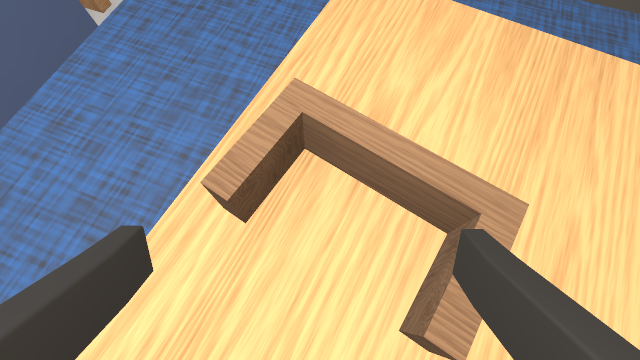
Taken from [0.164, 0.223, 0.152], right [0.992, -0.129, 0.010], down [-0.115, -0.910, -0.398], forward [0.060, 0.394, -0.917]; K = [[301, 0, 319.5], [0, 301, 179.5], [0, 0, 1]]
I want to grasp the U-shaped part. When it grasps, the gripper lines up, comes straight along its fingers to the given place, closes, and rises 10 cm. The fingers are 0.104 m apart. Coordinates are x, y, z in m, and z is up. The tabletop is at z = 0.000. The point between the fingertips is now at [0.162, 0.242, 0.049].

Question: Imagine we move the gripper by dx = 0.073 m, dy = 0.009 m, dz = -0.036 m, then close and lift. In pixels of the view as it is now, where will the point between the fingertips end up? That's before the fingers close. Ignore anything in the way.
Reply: [457, 226]

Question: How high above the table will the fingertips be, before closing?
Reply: 0.013 m

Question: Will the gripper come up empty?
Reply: No

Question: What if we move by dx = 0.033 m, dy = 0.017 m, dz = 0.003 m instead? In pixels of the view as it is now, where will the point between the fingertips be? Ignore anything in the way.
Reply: [388, 189]

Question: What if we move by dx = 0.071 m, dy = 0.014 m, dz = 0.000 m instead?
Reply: [490, 189]
